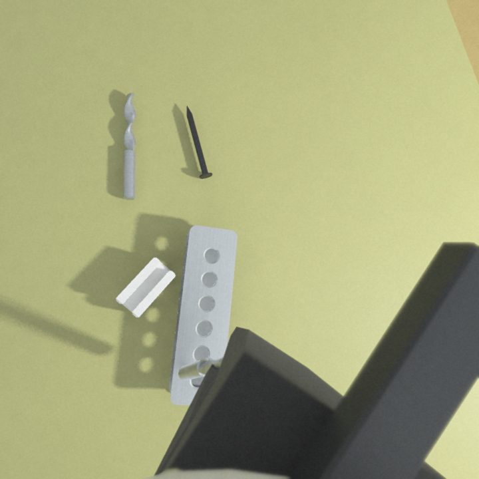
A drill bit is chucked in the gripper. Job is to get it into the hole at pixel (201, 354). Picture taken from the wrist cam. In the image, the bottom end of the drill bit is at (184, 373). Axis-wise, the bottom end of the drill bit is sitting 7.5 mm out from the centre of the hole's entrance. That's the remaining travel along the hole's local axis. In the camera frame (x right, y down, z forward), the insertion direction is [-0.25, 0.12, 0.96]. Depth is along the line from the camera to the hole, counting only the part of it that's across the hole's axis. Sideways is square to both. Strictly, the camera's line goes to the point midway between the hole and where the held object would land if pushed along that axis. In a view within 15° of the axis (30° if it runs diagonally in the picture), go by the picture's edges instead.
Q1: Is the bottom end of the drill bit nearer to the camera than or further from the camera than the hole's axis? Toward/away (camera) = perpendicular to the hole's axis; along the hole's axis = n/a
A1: Further
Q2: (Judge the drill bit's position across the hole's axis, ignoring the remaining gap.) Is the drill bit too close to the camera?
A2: No.
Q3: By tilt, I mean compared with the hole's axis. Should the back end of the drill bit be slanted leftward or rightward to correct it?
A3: It should be slanted leftward.
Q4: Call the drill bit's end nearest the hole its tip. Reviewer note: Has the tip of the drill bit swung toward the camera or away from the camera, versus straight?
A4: The tip has swung 13° away from the camera.
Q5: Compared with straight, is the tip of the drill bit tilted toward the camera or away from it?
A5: The tip is tilted 13° away from the camera.
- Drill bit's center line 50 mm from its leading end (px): (217, 363)
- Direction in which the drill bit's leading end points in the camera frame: [-0.44, 0.43, 0.79]
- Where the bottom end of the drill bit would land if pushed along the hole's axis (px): (183, 369)
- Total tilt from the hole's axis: 23°
